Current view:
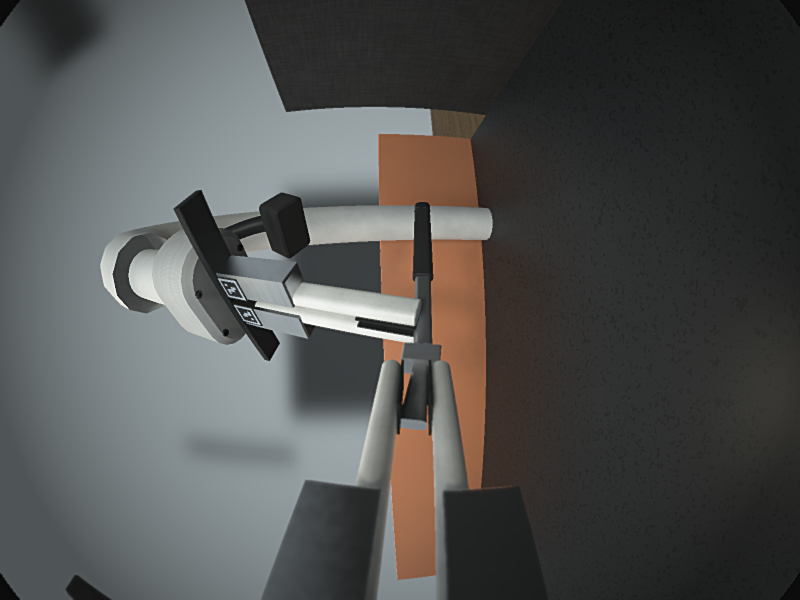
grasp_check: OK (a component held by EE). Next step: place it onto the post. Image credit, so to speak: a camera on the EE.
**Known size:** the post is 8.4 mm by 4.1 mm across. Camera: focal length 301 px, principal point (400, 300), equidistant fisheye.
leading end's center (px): (422, 351)
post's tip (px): (422, 344)
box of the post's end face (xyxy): [413, 342, 432, 347]
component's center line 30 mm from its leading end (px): (414, 414)
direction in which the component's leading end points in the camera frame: [0.15, -0.70, 0.70]
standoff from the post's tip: 0.3 cm
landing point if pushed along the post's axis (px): (422, 345)
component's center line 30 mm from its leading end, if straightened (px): (421, 415)

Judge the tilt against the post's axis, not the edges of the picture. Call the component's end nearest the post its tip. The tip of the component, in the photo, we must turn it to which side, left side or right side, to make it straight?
left

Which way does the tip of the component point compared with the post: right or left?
Right

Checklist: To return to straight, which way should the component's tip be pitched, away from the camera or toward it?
The tip should be pitched 2° toward the camera.
